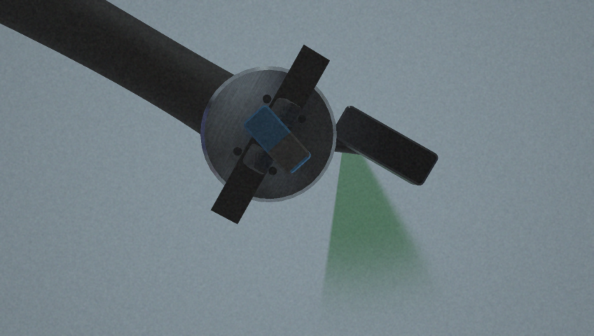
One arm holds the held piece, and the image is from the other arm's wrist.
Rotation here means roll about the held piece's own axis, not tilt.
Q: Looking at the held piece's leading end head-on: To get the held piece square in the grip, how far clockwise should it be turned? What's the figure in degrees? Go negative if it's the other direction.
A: -19
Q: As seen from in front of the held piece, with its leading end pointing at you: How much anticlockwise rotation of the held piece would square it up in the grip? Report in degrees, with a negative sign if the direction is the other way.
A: 19
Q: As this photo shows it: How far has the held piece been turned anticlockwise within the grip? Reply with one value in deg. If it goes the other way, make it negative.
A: -19
